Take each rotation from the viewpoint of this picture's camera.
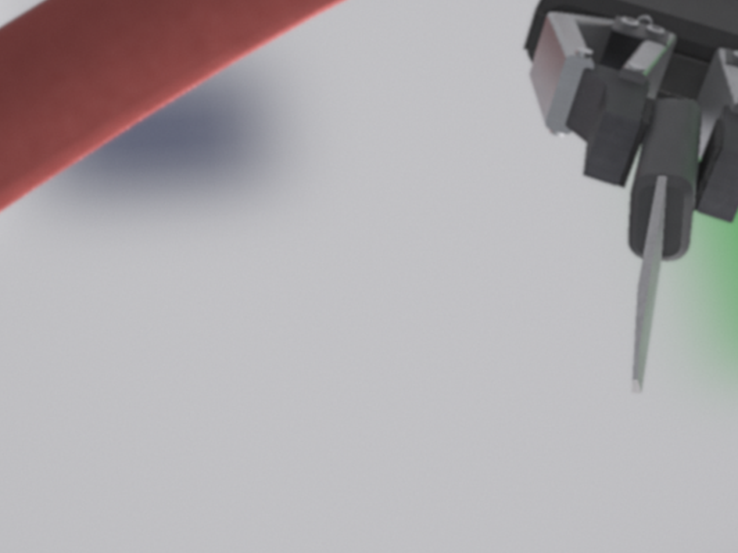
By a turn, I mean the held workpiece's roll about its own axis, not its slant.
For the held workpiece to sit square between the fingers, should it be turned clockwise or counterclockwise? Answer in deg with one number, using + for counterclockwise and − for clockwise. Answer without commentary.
-16.1
